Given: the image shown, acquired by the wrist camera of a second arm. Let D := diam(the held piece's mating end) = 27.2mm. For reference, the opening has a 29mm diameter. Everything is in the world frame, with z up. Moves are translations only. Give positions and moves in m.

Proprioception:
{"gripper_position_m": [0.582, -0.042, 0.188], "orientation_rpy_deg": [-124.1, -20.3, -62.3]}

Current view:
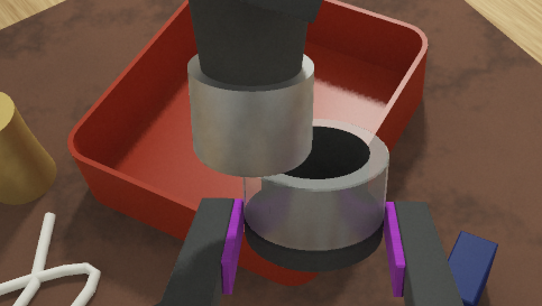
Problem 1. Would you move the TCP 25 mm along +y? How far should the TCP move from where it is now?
[0.000, 0.025, 0.000]
